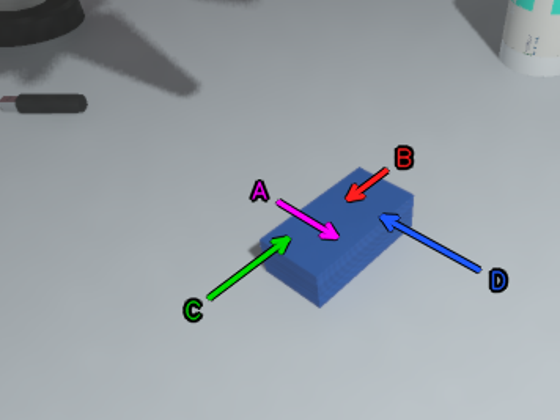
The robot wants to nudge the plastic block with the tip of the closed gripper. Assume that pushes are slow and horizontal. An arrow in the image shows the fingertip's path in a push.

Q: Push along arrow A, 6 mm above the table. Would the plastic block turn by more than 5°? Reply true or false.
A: false

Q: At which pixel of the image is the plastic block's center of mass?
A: (341, 232)

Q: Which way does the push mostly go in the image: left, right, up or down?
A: right

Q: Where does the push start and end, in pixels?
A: From (279, 202) to (335, 236)
